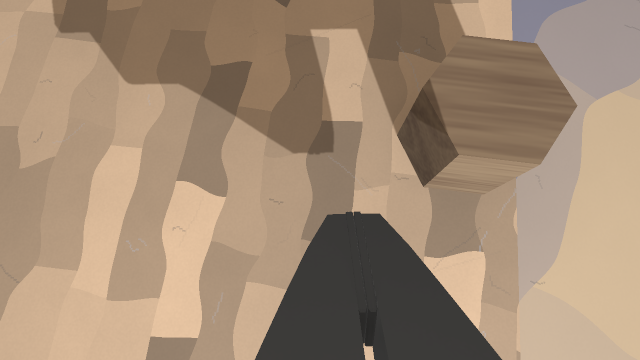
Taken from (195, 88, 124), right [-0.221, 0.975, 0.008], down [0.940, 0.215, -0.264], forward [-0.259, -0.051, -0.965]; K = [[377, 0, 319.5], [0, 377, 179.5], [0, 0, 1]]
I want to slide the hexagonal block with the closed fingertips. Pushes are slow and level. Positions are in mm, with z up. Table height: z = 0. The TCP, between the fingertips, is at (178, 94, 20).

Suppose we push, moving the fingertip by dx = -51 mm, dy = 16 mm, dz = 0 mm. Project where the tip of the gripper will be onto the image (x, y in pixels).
(437, 78)

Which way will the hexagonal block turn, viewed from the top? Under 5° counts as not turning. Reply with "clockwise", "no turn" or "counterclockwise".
clockwise
